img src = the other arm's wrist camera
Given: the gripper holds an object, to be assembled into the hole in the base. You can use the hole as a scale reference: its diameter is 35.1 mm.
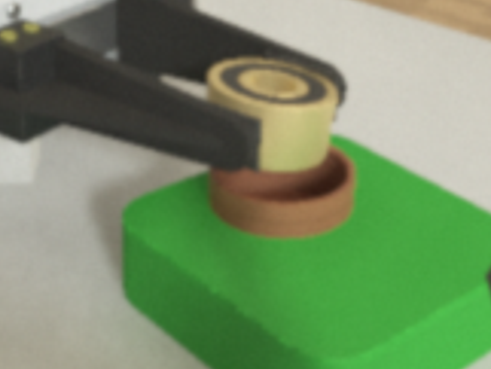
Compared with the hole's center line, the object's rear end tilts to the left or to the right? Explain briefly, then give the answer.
Leading end at (263,141)
10 mm back along its center line: (269,107)
If it were straight, that would be at (264,108)
The difference has a component of 4.5 px to the right
At about 3.78 px/mm, that's 4.5 / 3.78 = 1.2 mm
Its rear end leans asin(1.2 / 10) = 7° that way, so its leading end points to the left
Answer: Right
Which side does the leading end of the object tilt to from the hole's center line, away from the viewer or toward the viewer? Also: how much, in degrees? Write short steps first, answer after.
Leading end at (263,141)
10 mm back along its center line: (269,107)
If it were straight, that would be at (264,108)
The difference has a component of 1.1 px away from the viewer
At about 1.66 px/mm, that's 1.1 / 1.66 = 0.7 mm
Its rear end leans asin(0.7 / 10) = 4° that way, so its leading end points toward the viewer
Answer: Toward, 4°
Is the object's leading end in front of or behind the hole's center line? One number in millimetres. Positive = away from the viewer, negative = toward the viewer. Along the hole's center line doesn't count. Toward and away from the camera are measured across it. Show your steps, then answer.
Leading end at (263,141), hole at (282,167)
Gap along the axis ≈ 5.8 mm
Pushed straight in, it lands at (262,160)
Its miss has a component of 5.7 px away from the viewer
Scale that way ≈ 1.8 px/mm
Offset = 5.7 / 1.8 = 3.2 mm
Answer: 3.2
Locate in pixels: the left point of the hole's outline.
(217,164)
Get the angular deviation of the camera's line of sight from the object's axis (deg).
66°
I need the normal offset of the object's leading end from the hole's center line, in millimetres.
6.3 mm
